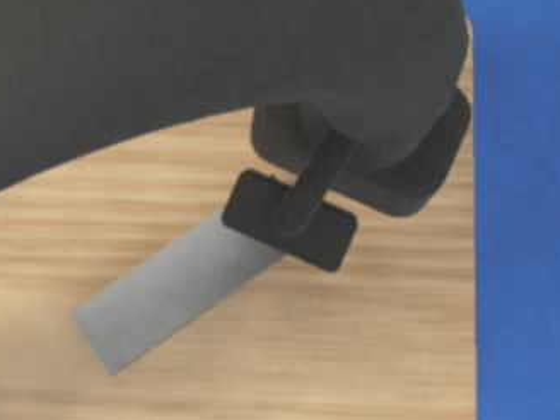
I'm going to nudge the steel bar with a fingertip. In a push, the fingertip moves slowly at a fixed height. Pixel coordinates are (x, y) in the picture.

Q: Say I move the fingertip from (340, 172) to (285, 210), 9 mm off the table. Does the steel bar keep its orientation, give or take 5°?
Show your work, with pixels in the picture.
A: In the picture, it goes mostly left.
The center of mass is at (192, 275).
The push's line passes through the center of mass.
Pushing left, through the center of mass, slides it with almost no turn.
Answer: Yes.
